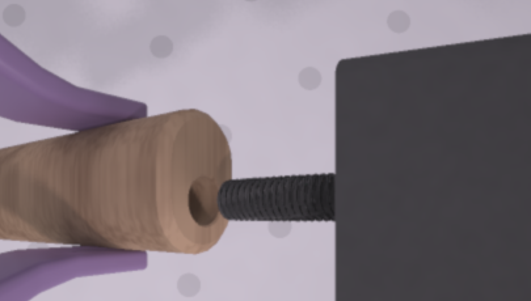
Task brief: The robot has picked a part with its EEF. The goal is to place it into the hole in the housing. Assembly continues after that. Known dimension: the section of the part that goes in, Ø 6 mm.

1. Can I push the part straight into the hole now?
Yes. It's lined up and straight, so slide it straight in.

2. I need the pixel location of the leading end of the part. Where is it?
(229, 200)

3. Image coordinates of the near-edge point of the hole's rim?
(189, 201)

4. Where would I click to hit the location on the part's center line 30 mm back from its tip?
(484, 192)

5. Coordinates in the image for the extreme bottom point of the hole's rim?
(206, 225)

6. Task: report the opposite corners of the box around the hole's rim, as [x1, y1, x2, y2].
[189, 176, 221, 225]

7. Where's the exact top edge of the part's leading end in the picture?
(228, 179)

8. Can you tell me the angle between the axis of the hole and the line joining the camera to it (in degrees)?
50°

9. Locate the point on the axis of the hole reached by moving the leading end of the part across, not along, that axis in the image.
(229, 200)

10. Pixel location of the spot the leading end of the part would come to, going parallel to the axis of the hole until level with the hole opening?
(205, 200)

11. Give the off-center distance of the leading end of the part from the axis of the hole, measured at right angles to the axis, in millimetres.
0 mm

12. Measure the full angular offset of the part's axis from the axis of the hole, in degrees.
0°
